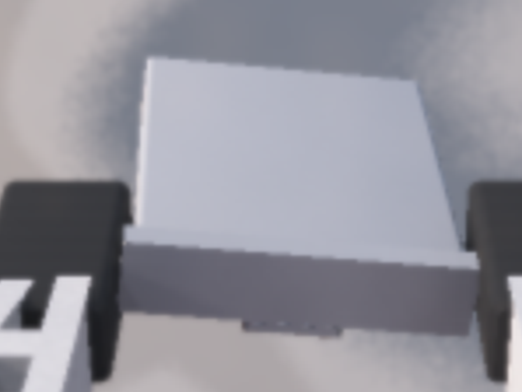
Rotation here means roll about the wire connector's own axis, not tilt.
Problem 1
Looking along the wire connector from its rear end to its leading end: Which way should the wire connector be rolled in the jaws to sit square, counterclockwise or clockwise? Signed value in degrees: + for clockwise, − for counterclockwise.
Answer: -8
